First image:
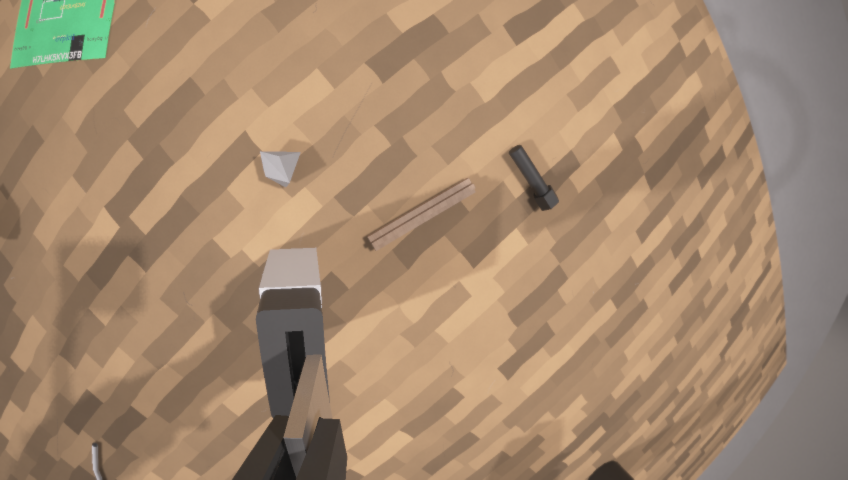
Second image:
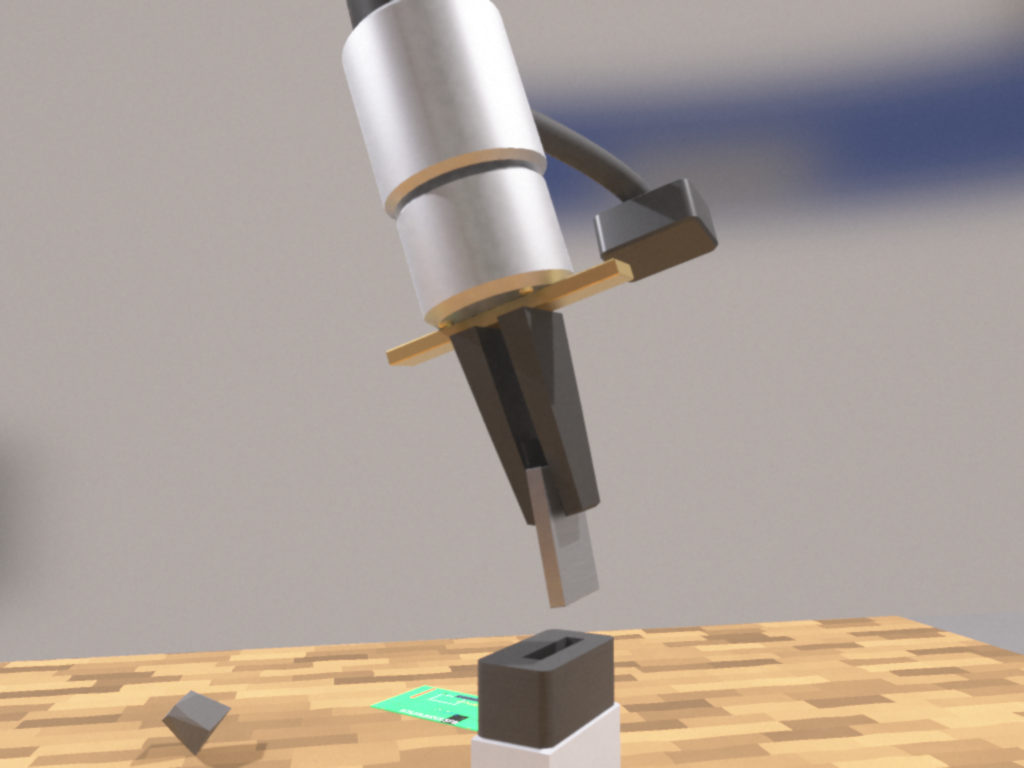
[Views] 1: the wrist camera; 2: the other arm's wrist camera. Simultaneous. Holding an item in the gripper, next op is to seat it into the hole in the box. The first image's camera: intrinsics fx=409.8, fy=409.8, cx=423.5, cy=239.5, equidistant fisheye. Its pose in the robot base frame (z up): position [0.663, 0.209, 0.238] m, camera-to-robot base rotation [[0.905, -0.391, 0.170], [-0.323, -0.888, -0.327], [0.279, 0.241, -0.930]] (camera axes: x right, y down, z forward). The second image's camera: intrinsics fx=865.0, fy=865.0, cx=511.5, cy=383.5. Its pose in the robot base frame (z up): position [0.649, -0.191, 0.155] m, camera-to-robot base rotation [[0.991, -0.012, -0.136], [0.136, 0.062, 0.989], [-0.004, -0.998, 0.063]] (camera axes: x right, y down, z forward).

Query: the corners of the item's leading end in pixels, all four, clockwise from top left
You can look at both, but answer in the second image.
(550, 608), (585, 591), (599, 589), (565, 606)

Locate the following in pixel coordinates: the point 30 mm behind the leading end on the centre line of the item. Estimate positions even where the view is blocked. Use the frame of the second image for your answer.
(560, 514)

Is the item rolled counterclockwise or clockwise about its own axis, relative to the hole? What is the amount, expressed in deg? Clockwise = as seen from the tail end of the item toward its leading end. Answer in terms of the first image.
Counterclockwise, 3.7 degrees

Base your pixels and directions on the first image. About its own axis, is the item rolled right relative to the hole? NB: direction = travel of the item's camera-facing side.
No

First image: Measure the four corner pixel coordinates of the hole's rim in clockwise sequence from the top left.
(284, 331), (303, 330), (310, 399), (293, 400)

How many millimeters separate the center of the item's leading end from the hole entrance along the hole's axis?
18 mm

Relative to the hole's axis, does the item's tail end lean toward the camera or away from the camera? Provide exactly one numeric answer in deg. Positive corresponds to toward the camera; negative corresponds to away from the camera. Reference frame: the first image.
-1.8

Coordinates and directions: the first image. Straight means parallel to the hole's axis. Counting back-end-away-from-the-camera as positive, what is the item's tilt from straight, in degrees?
1.8 degrees

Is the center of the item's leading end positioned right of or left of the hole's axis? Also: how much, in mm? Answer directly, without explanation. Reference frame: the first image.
Right, 9 mm

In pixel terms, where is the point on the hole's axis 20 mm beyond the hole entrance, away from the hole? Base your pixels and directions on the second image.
(554, 591)

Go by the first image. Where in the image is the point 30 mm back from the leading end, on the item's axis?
(310, 440)

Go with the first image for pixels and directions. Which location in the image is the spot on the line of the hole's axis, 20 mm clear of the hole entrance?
(298, 393)

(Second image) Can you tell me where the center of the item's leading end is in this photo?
(576, 598)

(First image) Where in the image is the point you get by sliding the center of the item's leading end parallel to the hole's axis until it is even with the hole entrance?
(317, 366)

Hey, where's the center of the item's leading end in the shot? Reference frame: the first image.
(320, 389)

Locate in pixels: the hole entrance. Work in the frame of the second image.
(554, 647)

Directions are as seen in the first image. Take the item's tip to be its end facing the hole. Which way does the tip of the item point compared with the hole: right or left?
Right

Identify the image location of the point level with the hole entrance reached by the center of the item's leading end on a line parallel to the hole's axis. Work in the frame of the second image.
(576, 650)

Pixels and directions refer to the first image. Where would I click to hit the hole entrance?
(298, 367)

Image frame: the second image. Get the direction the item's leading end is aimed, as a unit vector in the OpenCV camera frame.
[0.17, 0.98, -0.13]

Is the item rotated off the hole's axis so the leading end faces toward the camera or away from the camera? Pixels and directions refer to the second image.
Toward

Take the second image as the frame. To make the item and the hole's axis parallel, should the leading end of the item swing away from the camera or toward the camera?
Away
